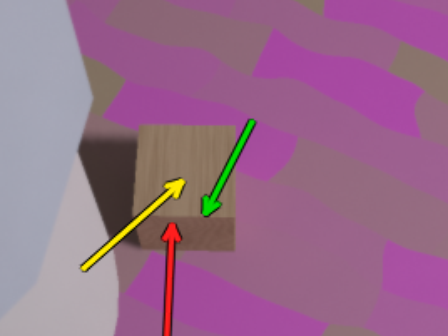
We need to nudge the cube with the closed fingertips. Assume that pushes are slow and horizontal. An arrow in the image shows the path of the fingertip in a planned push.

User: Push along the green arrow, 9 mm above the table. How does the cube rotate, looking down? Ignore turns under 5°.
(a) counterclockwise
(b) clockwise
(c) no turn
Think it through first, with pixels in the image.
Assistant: The push goes from [252, 121] to [205, 212].
In the image, it goes mostly down.
The center of mass is at [187, 189]. Projected to the push's height, it's at [189, 198].
The push's line passes right of the center of mass.
Pushing down, right of the center of mass, turns it clockwise.
Answer: b
